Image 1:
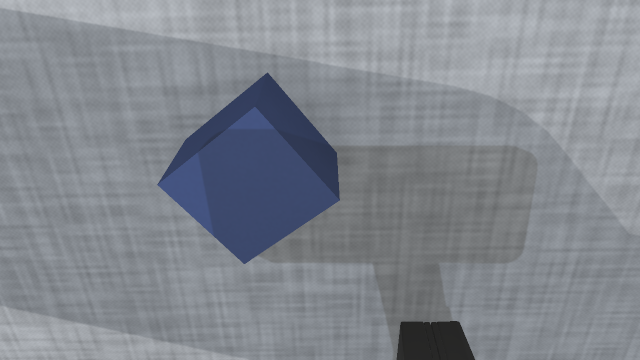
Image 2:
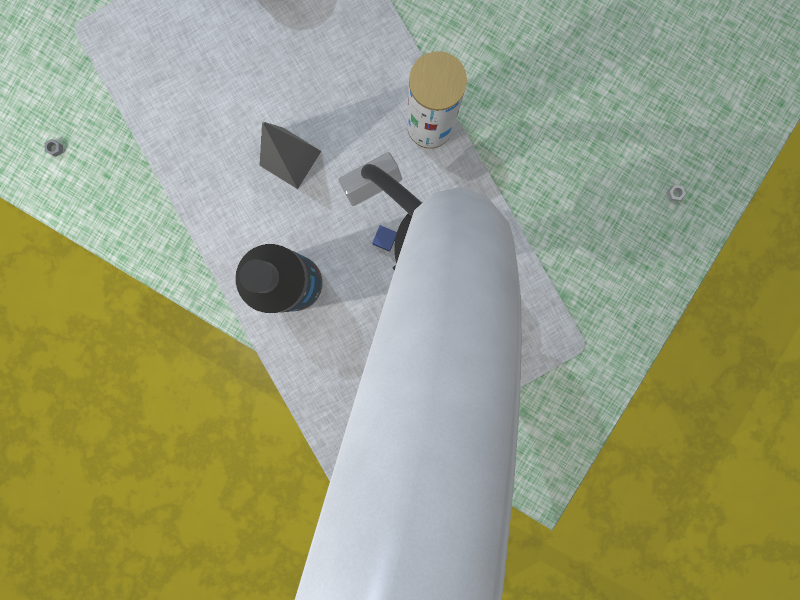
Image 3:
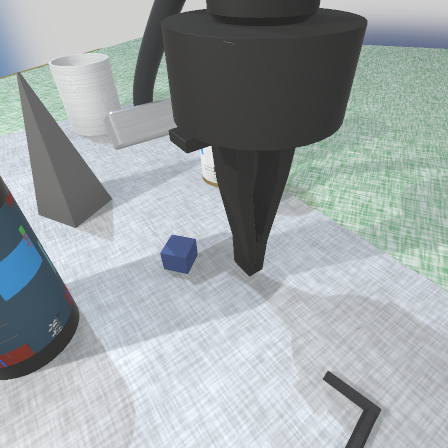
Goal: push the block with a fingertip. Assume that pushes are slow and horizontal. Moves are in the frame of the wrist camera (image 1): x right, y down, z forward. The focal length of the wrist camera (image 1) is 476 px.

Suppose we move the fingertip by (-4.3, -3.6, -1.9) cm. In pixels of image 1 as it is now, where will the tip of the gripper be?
(214, 196)

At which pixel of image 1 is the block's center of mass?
(256, 167)

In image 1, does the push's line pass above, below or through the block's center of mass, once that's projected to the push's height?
Below it

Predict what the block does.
It slides, and turns clockwise by about 40° (seen from above).
